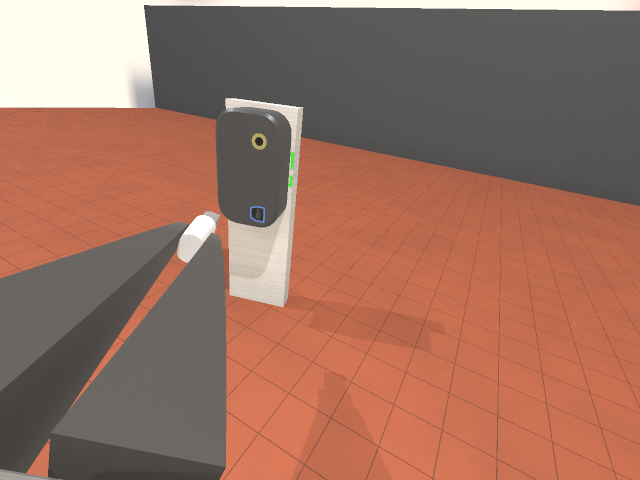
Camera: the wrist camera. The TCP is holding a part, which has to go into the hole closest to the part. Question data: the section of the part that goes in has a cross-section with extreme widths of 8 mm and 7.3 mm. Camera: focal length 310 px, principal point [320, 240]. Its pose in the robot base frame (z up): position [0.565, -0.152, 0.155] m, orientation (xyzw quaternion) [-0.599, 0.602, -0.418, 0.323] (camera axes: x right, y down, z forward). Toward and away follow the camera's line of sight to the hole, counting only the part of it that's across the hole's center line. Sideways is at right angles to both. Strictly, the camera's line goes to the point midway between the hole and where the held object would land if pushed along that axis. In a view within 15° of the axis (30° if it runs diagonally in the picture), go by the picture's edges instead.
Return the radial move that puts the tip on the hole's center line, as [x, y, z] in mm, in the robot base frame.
[-3.1, -10.7, -7.6]

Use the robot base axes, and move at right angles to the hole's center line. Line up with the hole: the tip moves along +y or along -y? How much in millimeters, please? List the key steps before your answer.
Move toward the bottom of the picture ≈ 13.2 mm, along [-0.19, -0.67, -0.71]
Move to the far side ≈ -2.6 mm, along [0.20, 0.69, -0.70]
y: 13.2 × -0.67 + -2.6 × 0.69 = -10.6 mm
So: -y, 10.6 mm

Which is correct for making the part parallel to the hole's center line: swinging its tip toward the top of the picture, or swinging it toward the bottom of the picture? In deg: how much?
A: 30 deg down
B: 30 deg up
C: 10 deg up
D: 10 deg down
D

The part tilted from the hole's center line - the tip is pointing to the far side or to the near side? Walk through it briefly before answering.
If it were straight, the part would be seen about 37° from end-on
It's seen about 29° from end-on
Its tail end leans 37 - 29 = 8° to the near side, so its tip points to the far side
So: Far side

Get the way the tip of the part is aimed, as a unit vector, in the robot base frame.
[1.00, -0.05, 0.02]

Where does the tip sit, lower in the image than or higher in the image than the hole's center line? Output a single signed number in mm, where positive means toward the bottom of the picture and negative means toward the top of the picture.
-13.2

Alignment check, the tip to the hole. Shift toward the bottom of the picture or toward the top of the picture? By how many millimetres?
Down, 13.2 mm

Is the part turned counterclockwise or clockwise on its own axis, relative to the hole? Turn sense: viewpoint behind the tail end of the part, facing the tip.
Clockwise

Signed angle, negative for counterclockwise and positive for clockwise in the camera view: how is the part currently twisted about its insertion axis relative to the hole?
17°

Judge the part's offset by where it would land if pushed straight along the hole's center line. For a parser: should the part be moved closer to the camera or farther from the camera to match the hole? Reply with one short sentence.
It should be moved closer to the camera.

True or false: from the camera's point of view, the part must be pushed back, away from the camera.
False
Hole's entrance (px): [257, 213]
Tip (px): [211, 218]
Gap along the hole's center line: 33.8 mm
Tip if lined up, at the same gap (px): [232, 236]
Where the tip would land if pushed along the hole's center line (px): [240, 198]
